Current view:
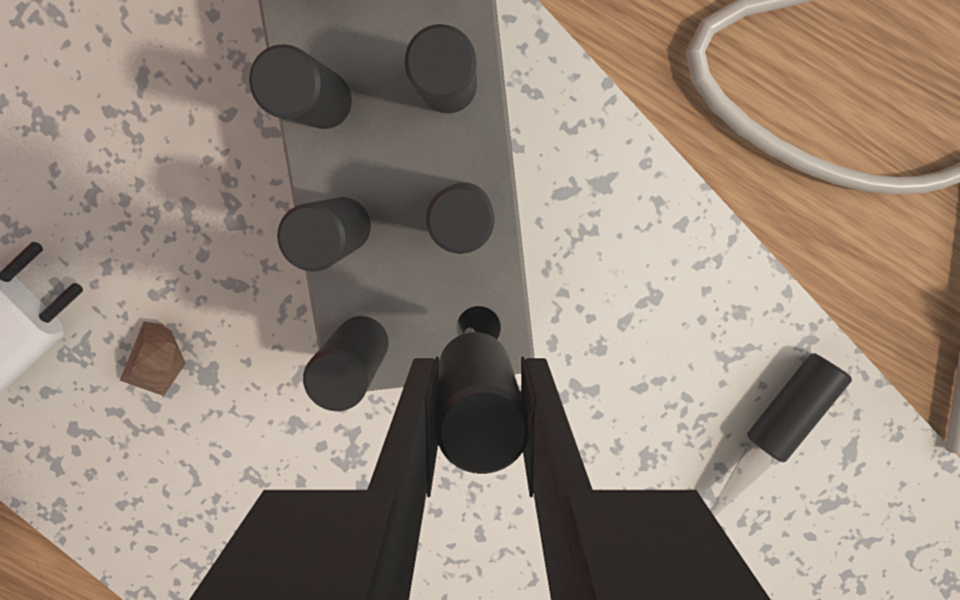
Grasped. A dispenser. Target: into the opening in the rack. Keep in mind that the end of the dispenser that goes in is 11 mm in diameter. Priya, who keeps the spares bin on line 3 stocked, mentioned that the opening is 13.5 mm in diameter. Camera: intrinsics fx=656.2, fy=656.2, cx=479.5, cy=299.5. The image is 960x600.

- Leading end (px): (469, 331)
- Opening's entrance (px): (478, 327)
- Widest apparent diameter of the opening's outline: 45 px
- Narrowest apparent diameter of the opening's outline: 43 px
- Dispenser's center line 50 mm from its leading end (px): (477, 390)
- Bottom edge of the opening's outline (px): (478, 349)
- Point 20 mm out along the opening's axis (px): (478, 344)
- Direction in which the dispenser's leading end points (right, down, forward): [-0.05, -0.19, 0.98]
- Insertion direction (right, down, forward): [0.00, -0.19, 0.98]
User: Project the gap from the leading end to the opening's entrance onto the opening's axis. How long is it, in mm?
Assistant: Can't tell exactly when looking along the axis: about 13 to 34 mm. A look from the side would settle it.
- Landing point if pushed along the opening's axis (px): (470, 317)
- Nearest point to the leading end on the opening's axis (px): (478, 342)
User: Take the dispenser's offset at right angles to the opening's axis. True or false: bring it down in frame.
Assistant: True
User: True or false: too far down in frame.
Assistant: False
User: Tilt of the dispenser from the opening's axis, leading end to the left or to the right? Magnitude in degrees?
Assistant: Left, 3°
